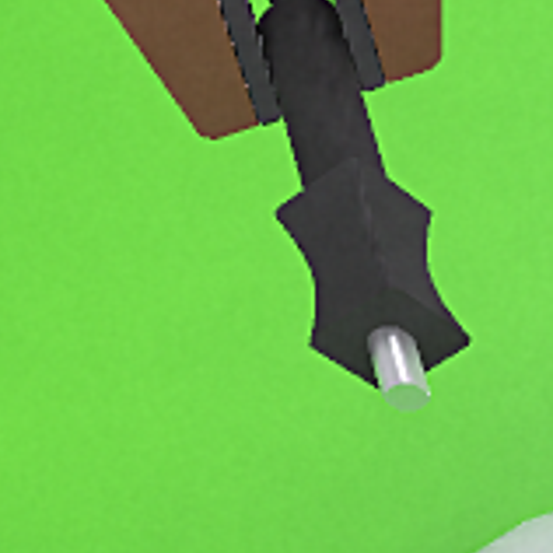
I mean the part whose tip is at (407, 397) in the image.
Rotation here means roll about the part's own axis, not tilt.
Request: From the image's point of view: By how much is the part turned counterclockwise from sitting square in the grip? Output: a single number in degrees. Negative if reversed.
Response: 25
